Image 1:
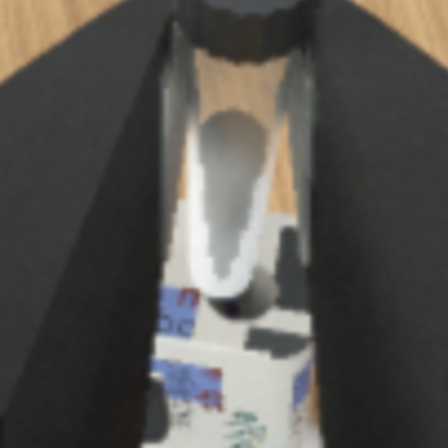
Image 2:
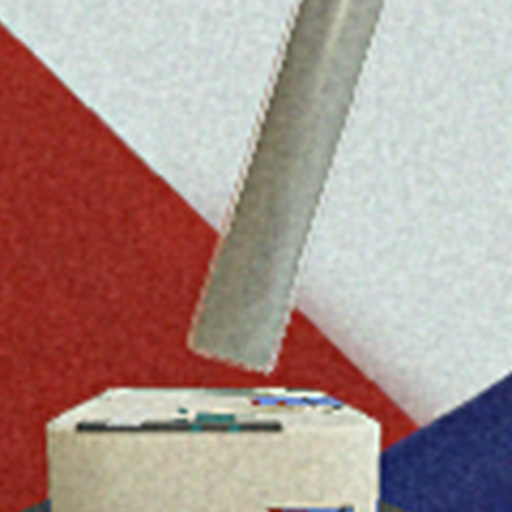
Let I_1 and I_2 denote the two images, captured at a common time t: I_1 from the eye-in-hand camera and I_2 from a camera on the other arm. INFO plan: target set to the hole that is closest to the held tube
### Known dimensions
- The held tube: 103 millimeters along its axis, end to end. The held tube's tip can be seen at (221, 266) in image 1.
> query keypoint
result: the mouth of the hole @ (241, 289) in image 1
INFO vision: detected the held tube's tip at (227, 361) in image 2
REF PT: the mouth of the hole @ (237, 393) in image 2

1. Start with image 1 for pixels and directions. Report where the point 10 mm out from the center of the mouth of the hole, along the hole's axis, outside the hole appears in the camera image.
(241, 257)
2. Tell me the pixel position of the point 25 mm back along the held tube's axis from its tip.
(225, 222)
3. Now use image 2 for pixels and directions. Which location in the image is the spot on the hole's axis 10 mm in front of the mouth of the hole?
(238, 316)
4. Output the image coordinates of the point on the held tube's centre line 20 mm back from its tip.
(276, 207)
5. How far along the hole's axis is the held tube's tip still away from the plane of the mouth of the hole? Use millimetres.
4.3 mm
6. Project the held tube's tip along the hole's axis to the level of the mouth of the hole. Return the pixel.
(227, 395)
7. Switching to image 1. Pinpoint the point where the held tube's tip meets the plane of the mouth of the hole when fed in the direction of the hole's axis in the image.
(221, 279)
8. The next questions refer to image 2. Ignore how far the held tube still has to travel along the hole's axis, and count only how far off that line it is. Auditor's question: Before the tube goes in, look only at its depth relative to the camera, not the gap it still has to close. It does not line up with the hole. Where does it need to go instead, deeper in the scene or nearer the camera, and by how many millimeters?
Deeper in the scene, 3.7 mm
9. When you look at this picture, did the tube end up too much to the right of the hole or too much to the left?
left
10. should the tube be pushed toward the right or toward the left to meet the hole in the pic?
toward the right
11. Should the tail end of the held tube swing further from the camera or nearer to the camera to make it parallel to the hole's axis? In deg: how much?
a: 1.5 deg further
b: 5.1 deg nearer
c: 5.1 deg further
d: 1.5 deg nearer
b
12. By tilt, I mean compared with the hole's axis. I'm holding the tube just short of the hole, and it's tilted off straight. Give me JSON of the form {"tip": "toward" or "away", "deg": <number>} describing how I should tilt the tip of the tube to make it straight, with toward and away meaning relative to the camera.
{"tip": "away", "deg": 5.1}
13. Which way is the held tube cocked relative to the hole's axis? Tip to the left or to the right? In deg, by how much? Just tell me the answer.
17.8 deg left
